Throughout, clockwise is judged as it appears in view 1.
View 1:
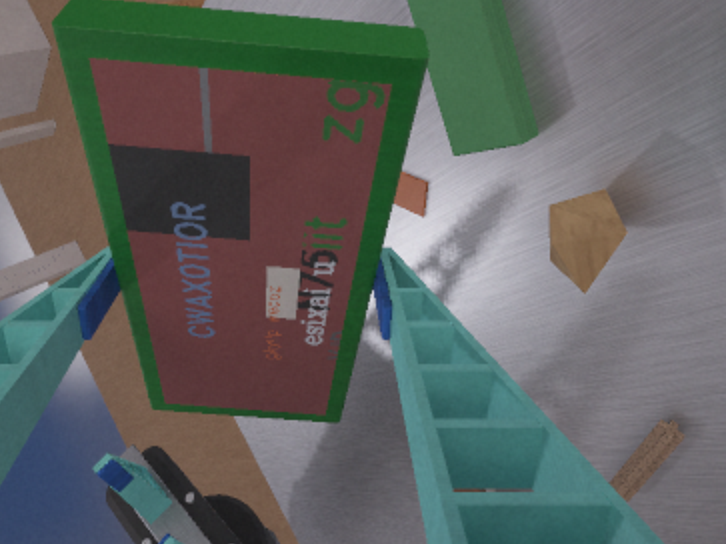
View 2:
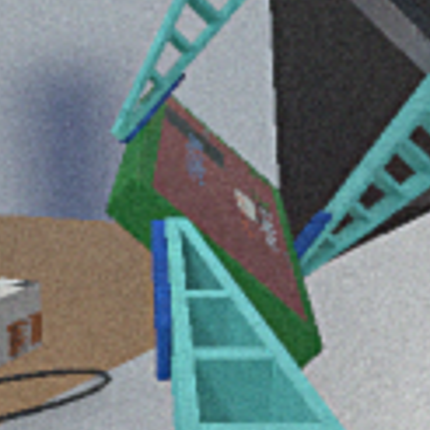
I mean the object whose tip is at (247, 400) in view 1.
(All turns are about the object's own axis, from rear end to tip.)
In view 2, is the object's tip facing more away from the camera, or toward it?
Toward
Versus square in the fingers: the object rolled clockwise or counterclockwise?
Clockwise
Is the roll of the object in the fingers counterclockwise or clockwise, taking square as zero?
Clockwise
